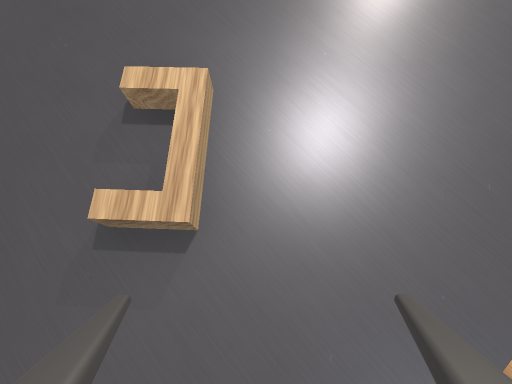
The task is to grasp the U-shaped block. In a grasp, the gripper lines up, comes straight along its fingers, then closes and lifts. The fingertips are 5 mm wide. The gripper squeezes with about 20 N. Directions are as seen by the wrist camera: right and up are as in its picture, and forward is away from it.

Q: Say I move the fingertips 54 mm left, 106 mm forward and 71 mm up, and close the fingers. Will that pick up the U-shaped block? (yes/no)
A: yes

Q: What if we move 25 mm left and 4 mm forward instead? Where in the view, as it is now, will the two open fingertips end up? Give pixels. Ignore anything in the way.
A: [70, 293] and [322, 293]

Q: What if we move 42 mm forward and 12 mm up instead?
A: [167, 244] and [353, 243]
